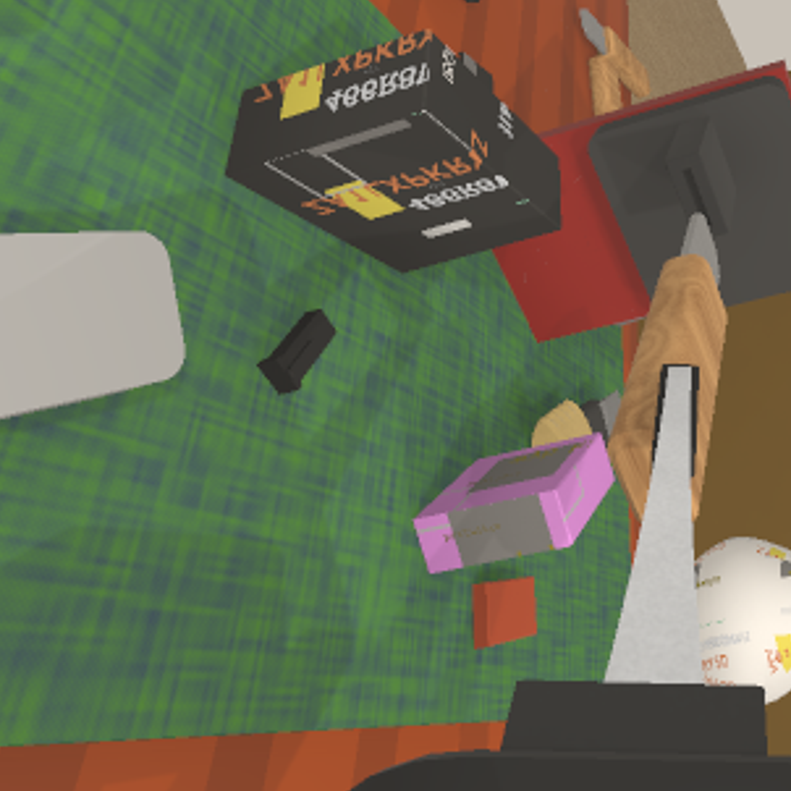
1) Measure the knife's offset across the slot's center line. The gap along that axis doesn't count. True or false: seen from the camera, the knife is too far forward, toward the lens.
True

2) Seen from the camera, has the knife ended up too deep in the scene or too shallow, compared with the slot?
Too shallow

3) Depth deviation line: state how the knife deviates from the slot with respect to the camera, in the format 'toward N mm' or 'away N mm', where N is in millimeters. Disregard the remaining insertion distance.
toward 4.1 mm

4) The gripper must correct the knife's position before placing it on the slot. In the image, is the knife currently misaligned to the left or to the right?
To the right

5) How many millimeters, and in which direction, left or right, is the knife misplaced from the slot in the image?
6.1 mm, right

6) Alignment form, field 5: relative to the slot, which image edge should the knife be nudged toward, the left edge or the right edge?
Left edge

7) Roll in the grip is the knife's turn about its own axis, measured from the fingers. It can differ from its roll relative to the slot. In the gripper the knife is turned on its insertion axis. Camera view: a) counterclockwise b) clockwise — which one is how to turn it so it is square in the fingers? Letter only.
b
